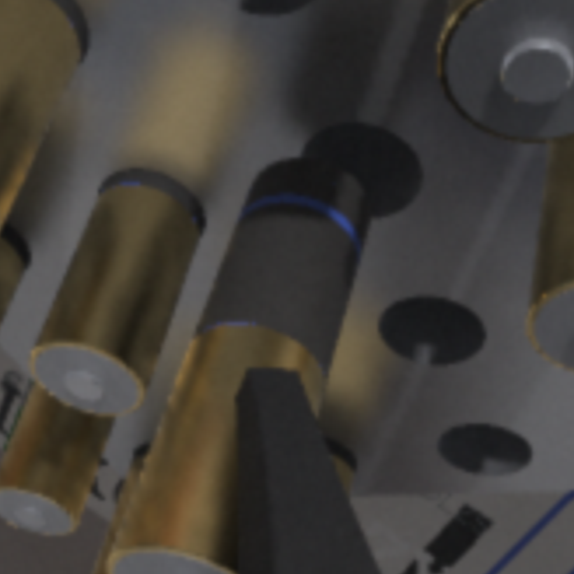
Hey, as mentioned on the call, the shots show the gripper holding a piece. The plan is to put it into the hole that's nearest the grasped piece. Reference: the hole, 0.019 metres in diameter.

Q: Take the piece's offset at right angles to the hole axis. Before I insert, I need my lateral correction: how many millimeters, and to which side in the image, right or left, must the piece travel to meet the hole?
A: 5.9 mm, right

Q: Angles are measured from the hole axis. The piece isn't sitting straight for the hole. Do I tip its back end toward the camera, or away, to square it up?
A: Away

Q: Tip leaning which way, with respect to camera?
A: Away from the camera.

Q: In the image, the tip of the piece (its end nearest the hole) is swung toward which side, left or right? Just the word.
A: right

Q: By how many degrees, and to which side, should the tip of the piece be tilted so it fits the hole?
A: 2° to the left

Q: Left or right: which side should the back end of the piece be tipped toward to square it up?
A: Right
